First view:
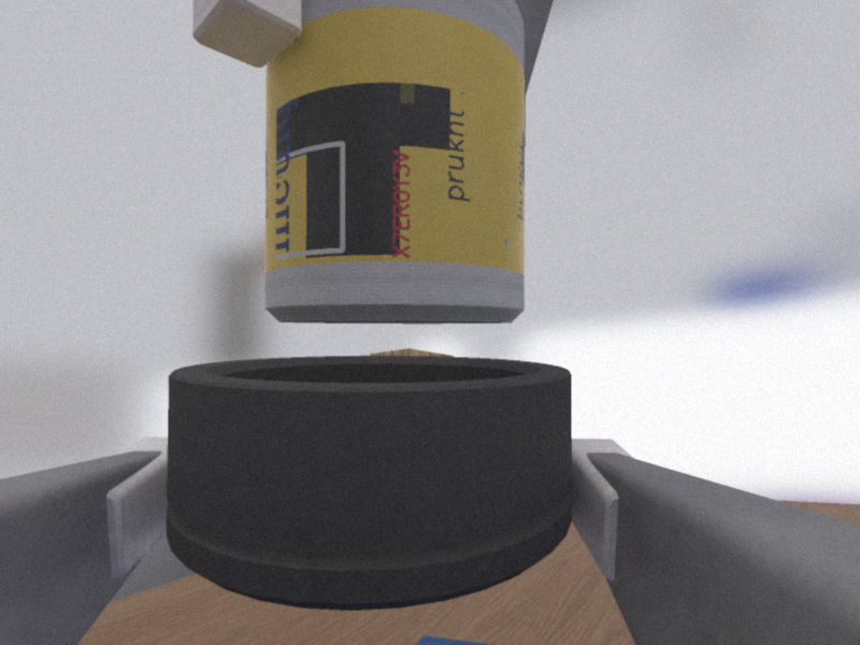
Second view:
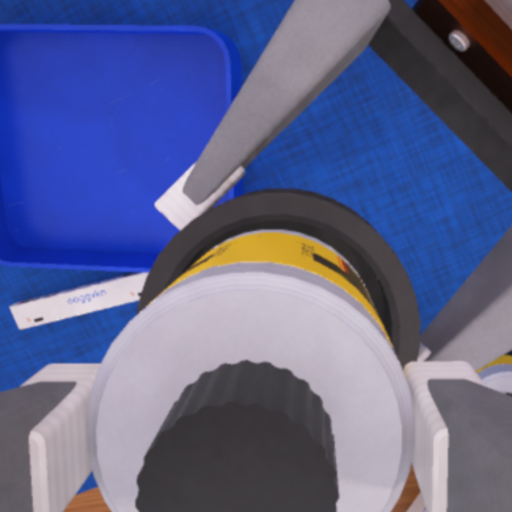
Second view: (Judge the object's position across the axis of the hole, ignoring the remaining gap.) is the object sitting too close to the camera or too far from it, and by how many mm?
too close to the camera, 3.9 mm
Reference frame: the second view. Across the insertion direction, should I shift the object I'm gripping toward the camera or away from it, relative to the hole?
I should shift it away from the camera.
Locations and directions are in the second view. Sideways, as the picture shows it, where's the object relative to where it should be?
Too far left
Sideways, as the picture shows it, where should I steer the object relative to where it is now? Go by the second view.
Further right
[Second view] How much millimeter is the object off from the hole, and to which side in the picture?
1.3 mm to the left
